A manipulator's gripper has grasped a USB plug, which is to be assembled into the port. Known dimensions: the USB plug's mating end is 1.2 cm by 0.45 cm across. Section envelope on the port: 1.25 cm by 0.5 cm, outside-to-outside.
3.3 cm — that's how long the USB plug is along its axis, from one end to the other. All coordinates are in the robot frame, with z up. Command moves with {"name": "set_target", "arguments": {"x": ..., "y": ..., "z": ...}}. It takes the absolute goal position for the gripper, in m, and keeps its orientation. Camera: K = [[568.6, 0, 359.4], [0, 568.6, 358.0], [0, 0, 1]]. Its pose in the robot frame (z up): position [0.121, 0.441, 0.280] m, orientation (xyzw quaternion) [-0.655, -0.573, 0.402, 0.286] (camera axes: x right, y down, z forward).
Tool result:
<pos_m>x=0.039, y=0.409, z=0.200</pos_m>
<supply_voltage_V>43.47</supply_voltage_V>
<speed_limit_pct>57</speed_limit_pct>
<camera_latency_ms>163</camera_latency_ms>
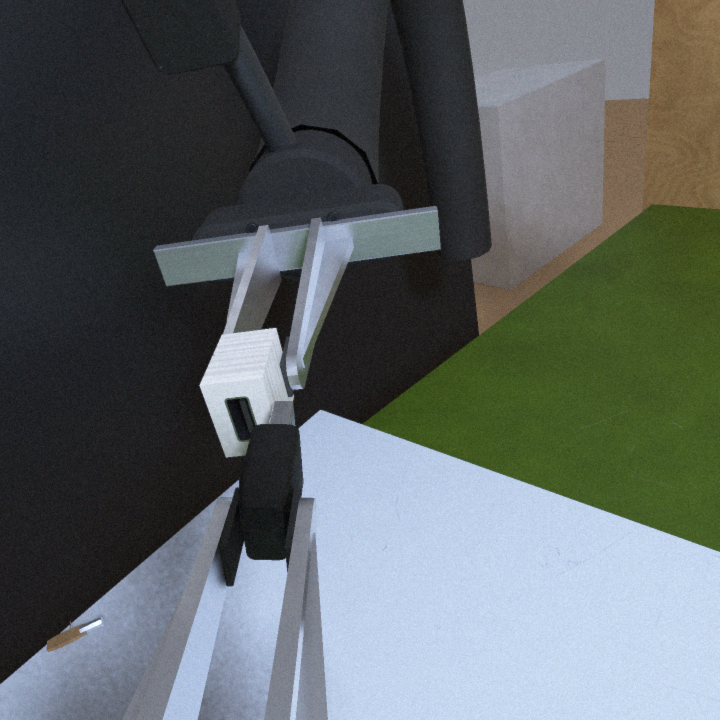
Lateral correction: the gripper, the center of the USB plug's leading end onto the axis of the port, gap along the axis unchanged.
{"name": "set_target", "arguments": {"x": 0.039, "y": 0.399, "z": 0.201}}
